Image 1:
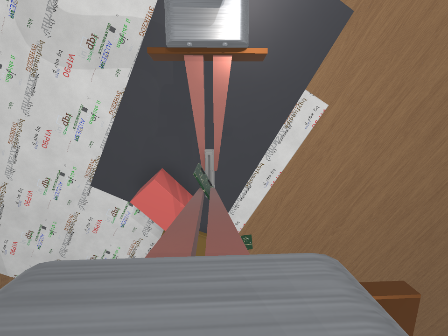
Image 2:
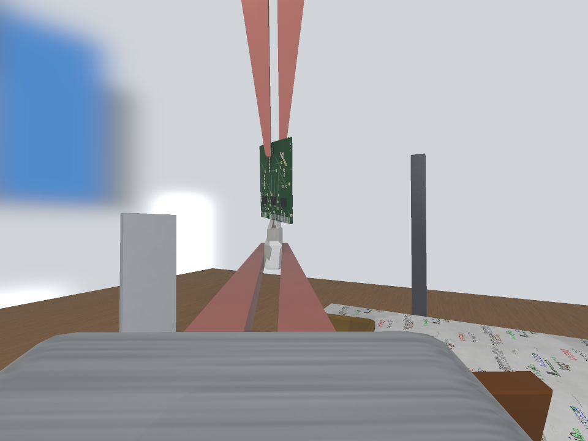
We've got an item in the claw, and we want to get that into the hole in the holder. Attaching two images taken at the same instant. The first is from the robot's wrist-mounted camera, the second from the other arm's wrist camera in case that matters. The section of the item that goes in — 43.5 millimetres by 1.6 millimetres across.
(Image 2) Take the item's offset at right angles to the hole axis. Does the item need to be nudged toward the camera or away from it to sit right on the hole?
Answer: Toward it
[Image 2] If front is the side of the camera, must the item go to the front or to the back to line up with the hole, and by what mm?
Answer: To the front, 5.0 mm.
